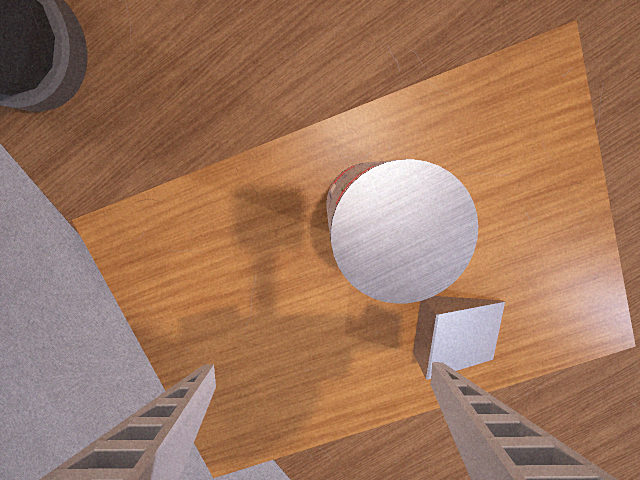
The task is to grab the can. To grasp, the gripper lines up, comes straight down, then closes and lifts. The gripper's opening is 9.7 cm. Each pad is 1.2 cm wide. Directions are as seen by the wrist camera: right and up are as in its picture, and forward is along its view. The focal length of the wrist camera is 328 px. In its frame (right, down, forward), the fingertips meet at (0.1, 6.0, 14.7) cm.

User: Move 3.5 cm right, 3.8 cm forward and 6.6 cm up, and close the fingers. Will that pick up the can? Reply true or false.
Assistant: true

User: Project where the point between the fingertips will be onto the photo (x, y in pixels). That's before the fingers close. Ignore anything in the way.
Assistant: (384, 229)

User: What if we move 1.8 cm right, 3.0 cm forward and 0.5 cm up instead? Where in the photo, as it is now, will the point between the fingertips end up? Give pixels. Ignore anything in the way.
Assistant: (355, 342)

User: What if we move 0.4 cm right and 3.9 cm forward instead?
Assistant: (328, 346)

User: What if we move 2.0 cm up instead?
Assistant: (323, 329)

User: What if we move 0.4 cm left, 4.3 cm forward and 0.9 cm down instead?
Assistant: (315, 359)
